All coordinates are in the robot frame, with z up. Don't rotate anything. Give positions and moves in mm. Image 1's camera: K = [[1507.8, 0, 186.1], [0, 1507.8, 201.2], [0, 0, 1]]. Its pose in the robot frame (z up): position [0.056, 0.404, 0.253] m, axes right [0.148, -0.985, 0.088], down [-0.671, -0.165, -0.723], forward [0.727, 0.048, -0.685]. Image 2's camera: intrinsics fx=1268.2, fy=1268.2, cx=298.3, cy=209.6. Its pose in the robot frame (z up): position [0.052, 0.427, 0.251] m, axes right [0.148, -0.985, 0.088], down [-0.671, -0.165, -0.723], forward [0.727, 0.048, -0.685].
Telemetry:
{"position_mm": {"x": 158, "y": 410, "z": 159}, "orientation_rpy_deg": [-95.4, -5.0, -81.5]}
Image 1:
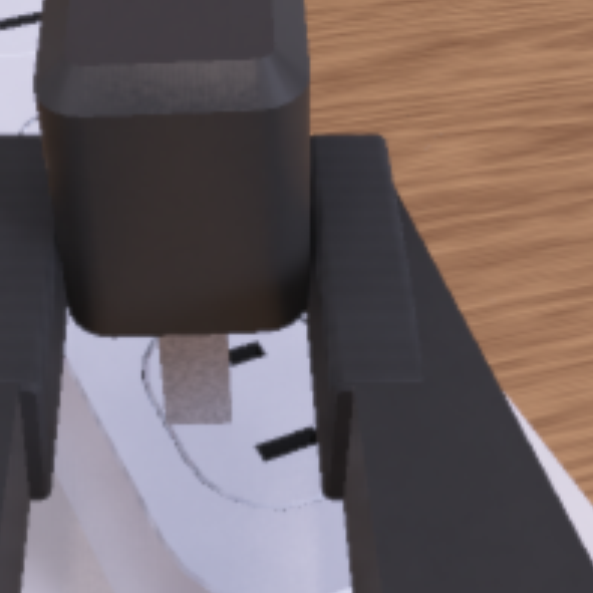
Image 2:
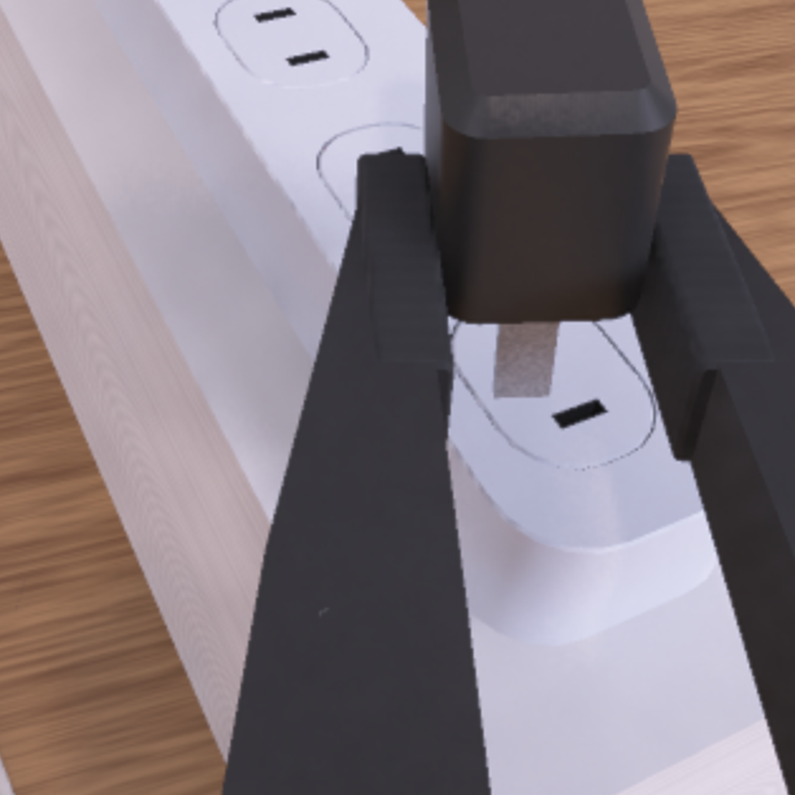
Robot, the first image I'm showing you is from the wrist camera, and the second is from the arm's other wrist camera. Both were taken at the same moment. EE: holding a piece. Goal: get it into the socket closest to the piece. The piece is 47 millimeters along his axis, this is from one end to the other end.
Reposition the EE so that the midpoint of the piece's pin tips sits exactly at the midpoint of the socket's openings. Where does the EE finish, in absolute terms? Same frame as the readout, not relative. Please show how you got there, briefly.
Now at {"x": 158, "y": 410, "z": 159}
Move by {"x": 6, "y": -7, "z": -11}
x: 158 + 6 = 164
y: 410 - 7 = 403
z: 159 - 11 = 148
Answer: {"x": 164, "y": 403, "z": 148}
